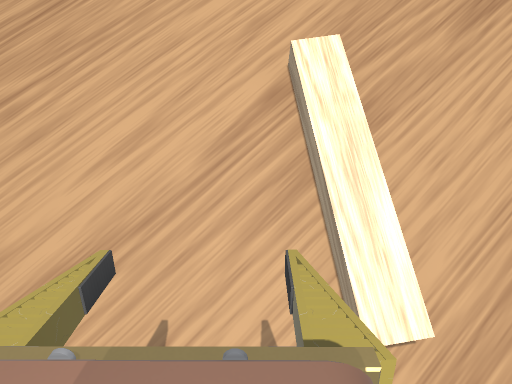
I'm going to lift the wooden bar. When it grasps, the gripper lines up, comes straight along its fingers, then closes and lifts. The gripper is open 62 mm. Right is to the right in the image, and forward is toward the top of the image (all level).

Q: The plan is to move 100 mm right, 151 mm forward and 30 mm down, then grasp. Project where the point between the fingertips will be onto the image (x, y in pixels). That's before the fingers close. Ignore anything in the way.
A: [388, 14]

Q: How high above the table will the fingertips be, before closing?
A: 106 mm

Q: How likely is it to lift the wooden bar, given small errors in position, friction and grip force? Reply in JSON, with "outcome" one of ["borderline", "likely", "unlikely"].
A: {"outcome": "unlikely"}

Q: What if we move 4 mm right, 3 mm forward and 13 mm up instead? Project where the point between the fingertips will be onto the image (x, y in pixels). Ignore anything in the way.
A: [204, 246]

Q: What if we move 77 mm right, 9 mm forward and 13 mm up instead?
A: [427, 229]

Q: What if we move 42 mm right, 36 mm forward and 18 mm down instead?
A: [304, 184]

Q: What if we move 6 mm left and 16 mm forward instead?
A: [185, 217]

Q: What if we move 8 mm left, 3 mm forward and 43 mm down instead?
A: [198, 266]

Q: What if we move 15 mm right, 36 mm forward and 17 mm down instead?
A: [244, 184]

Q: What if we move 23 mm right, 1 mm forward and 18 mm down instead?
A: [263, 265]
